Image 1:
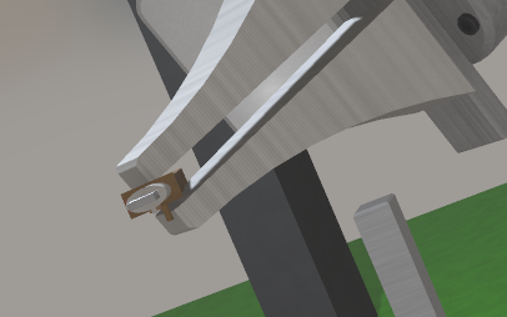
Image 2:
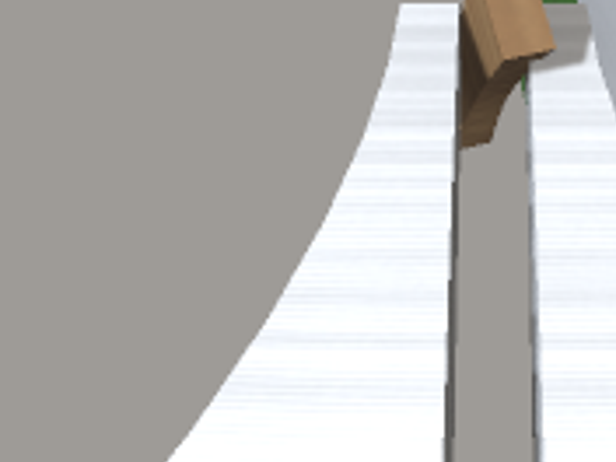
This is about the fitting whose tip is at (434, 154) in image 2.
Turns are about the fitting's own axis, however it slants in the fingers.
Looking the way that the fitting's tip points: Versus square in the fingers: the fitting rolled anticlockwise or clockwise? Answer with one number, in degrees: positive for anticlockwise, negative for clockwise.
16

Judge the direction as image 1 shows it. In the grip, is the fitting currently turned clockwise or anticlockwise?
Clockwise

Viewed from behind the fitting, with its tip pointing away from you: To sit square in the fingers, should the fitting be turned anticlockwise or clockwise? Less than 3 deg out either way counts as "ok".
Clockwise

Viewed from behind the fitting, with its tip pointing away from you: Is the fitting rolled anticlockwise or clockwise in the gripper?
Anticlockwise
